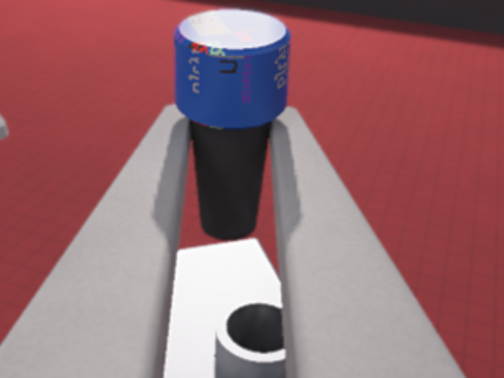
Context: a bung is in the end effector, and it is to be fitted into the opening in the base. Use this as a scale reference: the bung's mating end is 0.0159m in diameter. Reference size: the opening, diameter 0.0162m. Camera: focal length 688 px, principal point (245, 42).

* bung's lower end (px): (228, 223)
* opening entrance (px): (261, 326)
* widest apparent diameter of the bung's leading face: 56 px
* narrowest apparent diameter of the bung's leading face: 35 px
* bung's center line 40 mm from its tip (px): (232, 51)
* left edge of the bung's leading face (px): (200, 221)
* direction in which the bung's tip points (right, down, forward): [-0.03, 0.93, 0.38]
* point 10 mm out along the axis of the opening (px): (263, 289)
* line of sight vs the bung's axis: 53.2°
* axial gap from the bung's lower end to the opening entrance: 25.5 mm
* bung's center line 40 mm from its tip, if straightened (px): (237, 47)

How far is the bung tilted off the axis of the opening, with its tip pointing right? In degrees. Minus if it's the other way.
+1.2

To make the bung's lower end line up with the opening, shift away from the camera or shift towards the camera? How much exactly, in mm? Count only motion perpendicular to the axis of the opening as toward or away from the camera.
towards, 1.4 mm

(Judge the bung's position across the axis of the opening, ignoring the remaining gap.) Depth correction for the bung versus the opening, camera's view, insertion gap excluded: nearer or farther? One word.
nearer

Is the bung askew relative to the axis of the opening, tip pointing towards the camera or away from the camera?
away
